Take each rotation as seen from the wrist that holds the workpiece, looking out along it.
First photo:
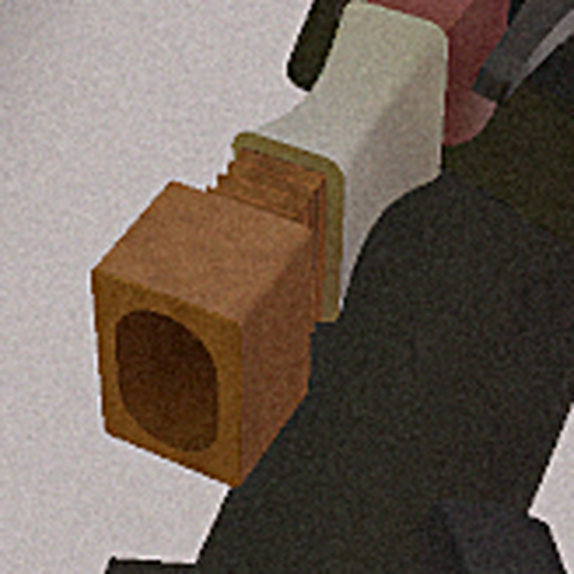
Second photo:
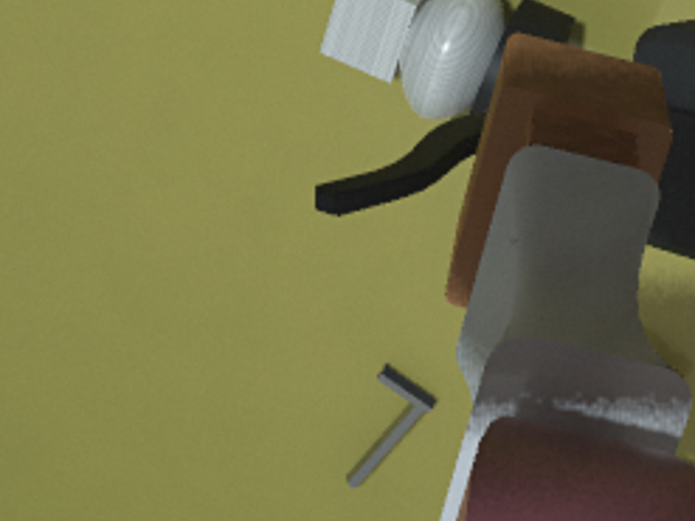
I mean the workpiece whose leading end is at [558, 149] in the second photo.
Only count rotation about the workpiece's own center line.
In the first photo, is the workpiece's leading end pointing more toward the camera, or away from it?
Toward

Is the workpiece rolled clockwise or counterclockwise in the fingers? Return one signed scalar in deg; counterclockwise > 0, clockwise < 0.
-14

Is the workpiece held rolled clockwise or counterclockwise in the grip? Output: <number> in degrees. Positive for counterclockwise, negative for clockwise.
-14
